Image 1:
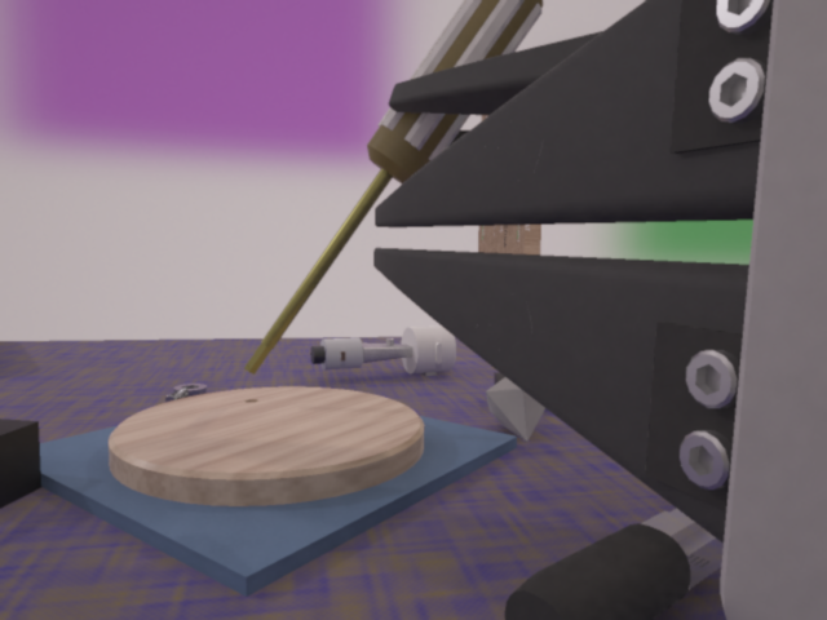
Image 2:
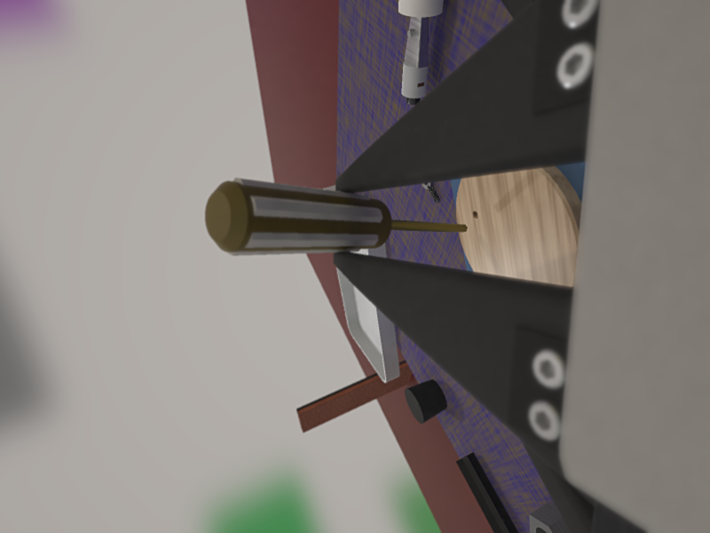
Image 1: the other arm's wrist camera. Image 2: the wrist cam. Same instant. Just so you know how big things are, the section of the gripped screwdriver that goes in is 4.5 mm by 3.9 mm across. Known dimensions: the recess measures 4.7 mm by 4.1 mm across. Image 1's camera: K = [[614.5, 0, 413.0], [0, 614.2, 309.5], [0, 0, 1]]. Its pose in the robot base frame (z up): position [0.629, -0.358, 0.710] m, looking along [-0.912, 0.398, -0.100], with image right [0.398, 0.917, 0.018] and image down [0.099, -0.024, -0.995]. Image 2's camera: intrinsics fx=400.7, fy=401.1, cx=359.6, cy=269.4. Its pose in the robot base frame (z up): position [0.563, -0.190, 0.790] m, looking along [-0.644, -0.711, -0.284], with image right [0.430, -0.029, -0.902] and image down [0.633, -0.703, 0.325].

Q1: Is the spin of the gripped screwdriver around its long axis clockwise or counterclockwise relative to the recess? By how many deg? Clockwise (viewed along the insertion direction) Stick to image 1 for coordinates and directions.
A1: Unclear from this view: somewhere between 43° clockwise and 10° clockwise. I'd look again from closer, or from another side.
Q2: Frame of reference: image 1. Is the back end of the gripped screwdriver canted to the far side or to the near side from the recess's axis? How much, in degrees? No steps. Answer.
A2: 11° to the near side
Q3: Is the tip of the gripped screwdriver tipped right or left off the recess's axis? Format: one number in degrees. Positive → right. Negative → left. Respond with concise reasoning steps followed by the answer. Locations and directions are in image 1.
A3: Tip at (249, 370)
50 mm back along its center line: (340, 240)
If it were straight, that would be at (248, 209)
The difference has a component of 90.3 px right
At about 3.32 px/mm, that's 90.3 / 3.32 = 27.2 mm
Its back end leans asin(27.2 / 50) = 33° that way, so its tip points left
Final answer: -33
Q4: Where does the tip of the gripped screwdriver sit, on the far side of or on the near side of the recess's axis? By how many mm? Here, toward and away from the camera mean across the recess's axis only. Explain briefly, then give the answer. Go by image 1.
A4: Image 1: tip at (249, 370), recess at (251, 400)
Image 2: tip at (464, 228), recess at (475, 214)
Let g be the gap along the axis, d the offset away from image 1's camera, and s the offset to the right in image 1
s ≈ -0.5 mm
In image 1 it looks 9.4 mm out along the axis: 0.97 g + 0.24 d = 9.4
In image 2 it looks 4.9 mm across the axis (down is positive): -0.81 d - 0.58 s = 4.9
Solving: g = 11.1 mm, d = -5.7 mm
Final answer: 5.7 mm to the near side
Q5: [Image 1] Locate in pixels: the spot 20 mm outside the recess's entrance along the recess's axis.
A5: (251, 339)
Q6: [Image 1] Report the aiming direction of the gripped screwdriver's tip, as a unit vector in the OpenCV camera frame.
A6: [-0.58, 0.81, 0.09]
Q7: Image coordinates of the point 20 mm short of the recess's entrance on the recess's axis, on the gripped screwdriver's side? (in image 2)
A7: (444, 225)
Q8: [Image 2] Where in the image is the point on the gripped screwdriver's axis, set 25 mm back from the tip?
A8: (440, 227)
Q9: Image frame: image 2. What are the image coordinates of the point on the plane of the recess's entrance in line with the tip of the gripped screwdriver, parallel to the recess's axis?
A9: (480, 222)
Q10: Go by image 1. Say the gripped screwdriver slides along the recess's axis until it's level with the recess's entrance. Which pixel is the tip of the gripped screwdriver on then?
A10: (250, 405)
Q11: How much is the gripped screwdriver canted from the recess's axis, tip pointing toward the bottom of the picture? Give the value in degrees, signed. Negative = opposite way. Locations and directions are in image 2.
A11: 11
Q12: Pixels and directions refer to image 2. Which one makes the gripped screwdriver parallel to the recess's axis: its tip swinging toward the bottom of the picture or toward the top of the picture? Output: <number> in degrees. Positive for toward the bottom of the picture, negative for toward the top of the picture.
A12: -11
